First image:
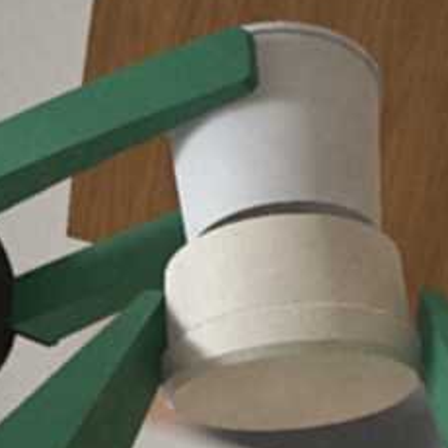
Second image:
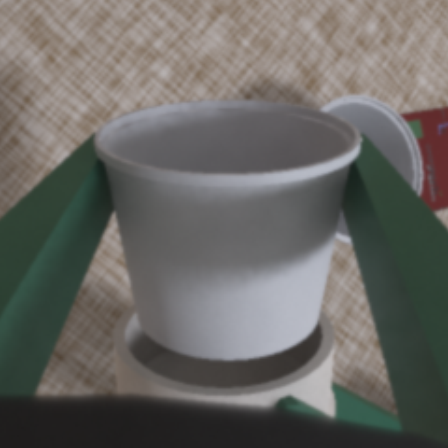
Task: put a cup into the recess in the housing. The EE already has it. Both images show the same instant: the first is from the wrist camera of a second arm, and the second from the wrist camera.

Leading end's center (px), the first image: (286, 251)
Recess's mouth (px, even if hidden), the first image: (283, 274)
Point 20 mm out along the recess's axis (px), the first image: (275, 195)
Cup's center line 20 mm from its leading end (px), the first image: (278, 174)
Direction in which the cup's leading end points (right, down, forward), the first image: [0.10, 0.91, -0.39]
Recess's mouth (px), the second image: (223, 330)
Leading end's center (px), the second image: (228, 309)
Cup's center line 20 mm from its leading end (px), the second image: (227, 228)
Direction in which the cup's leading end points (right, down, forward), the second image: [0.00, 0.94, 0.33]
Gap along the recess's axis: 5 mm
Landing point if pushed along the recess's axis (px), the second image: (228, 326)
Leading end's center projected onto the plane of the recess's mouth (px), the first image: (287, 270)

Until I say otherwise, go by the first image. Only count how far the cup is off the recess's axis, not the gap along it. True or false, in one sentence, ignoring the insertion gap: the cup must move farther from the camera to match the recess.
True, it must move farther from the camera.

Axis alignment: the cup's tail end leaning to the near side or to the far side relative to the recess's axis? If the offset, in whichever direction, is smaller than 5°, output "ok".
ok

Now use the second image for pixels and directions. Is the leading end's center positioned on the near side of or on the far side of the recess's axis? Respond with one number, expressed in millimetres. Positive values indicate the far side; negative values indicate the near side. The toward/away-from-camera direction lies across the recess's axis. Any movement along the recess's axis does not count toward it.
+2
